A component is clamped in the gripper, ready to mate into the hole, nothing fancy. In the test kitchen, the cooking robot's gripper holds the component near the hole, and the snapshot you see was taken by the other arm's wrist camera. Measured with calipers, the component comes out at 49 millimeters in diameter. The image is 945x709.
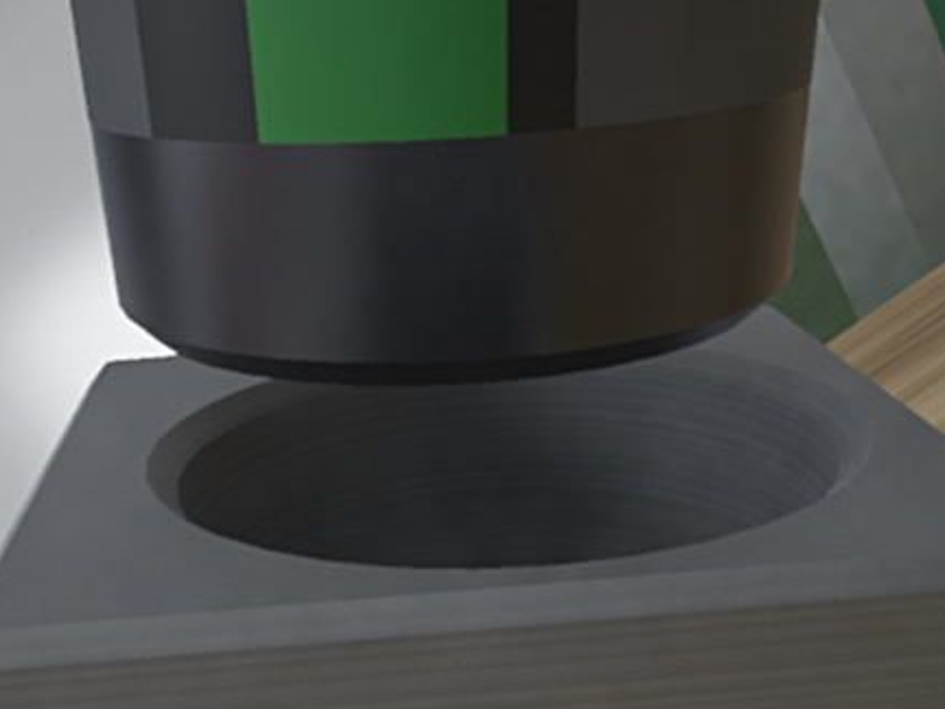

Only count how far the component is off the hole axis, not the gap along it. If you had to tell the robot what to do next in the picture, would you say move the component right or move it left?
I'd say move it right.

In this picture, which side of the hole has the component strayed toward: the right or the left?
It has strayed toward the left.

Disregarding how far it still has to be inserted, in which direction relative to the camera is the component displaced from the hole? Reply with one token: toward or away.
away

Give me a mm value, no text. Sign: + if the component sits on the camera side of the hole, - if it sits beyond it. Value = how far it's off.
-1.9
